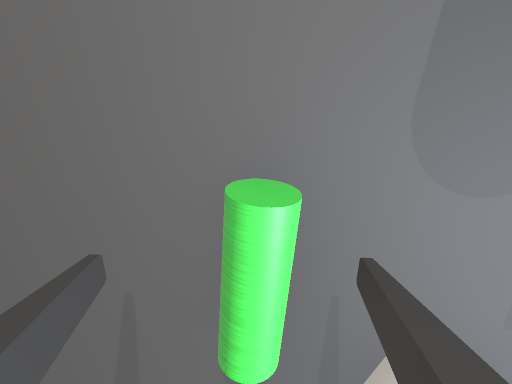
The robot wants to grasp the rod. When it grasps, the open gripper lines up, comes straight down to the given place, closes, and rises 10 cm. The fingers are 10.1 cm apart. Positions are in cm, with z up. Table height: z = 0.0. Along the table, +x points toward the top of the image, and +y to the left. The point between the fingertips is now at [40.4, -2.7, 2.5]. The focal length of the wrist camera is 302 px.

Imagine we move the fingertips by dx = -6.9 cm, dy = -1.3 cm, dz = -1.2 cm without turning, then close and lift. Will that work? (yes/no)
no

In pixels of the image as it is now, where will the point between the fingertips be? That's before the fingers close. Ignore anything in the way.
[261, 367]
